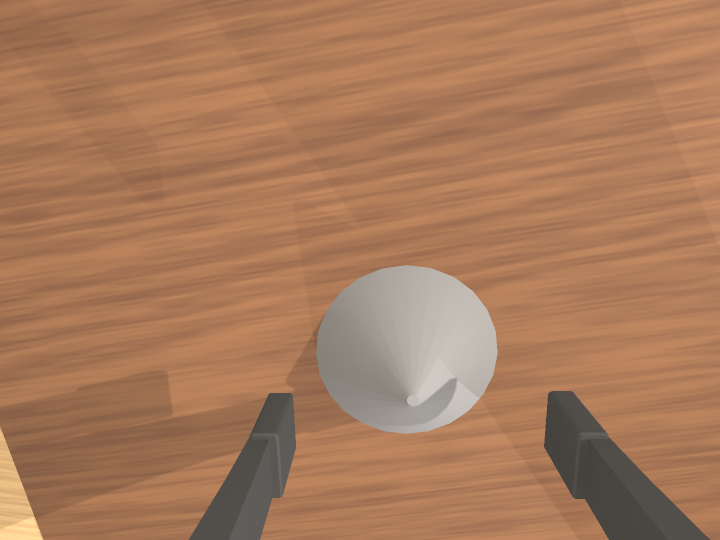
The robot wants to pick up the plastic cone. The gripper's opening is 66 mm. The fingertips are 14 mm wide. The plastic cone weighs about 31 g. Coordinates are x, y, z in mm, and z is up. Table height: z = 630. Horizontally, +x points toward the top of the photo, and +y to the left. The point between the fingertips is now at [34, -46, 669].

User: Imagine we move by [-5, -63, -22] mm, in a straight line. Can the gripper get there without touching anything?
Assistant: No.

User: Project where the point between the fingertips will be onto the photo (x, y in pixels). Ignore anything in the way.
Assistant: [618, 398]

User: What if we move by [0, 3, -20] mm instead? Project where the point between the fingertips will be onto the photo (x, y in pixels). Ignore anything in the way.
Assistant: [402, 384]

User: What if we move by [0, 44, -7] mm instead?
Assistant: [261, 403]
